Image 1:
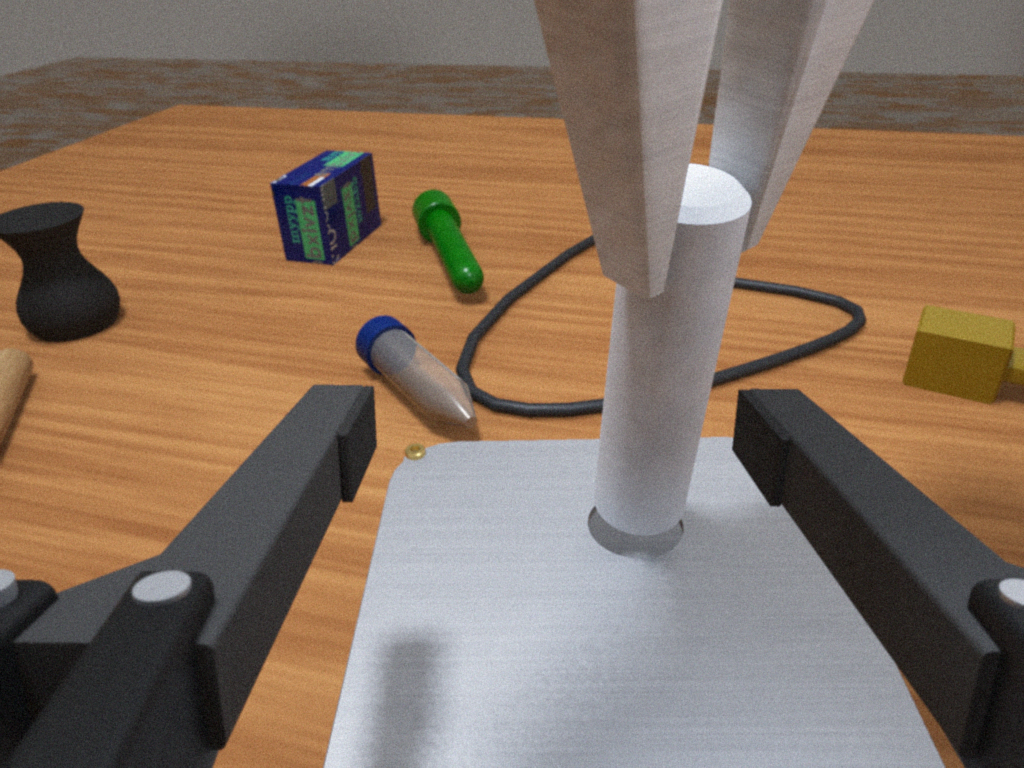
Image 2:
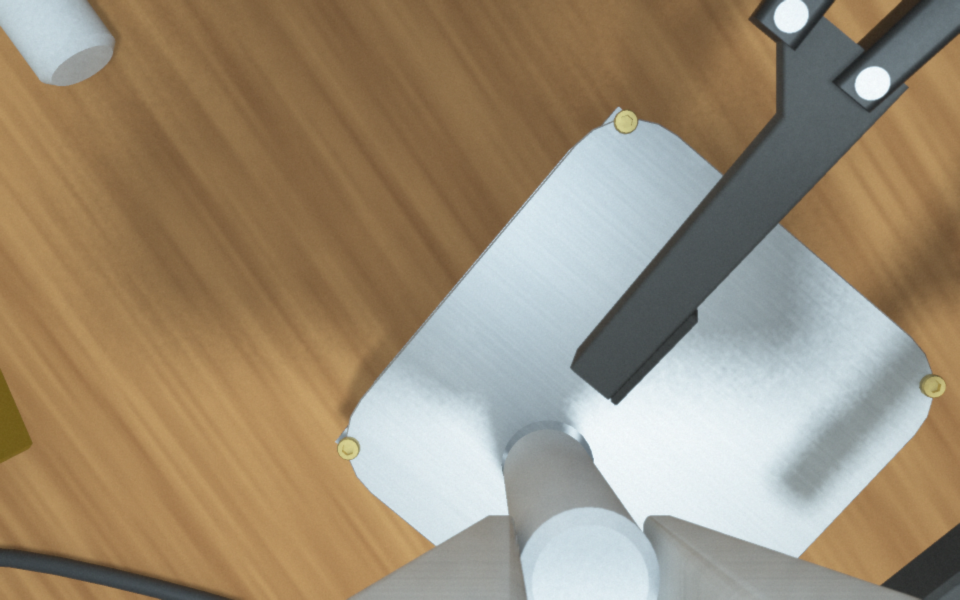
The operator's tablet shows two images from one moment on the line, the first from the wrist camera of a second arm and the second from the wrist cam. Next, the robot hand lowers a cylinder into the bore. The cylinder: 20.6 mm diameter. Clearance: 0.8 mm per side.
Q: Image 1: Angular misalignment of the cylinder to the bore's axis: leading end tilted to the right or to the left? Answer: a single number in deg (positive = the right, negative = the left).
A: -3
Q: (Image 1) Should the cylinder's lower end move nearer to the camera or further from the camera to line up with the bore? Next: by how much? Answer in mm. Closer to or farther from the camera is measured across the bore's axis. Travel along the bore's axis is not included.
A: 0.3 mm nearer
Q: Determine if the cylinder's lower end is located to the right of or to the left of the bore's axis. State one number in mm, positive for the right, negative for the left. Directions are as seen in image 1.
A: +0.3
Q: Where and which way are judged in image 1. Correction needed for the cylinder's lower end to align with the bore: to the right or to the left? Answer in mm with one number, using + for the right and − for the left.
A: -0.3
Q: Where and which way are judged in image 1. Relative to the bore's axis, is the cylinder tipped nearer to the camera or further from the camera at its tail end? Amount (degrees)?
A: 6° nearer
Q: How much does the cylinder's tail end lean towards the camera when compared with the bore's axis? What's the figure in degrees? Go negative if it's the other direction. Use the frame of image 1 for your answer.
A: +6
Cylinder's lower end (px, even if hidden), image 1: (637, 506)
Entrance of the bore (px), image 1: (635, 523)
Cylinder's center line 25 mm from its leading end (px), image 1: (650, 425)
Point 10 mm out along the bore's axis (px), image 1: (637, 491)
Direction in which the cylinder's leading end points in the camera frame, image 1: [-0.01, 0.78, 0.63]
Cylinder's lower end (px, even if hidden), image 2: (547, 472)
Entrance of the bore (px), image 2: (547, 465)
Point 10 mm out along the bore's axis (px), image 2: (549, 478)
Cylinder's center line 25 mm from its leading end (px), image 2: (556, 496)
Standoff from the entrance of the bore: 5.3 mm
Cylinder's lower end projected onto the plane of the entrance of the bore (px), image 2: (546, 465)
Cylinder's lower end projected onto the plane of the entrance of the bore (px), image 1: (636, 523)
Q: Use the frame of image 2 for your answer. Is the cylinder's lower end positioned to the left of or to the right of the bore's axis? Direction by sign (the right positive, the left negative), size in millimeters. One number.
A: -0.4
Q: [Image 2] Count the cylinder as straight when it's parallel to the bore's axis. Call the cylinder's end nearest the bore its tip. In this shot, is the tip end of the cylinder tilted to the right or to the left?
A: It's tilted to the left.
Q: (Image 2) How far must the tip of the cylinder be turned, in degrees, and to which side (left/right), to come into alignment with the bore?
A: 3 degrees, right
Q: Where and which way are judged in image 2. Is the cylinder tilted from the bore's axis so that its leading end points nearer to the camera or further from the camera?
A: Further
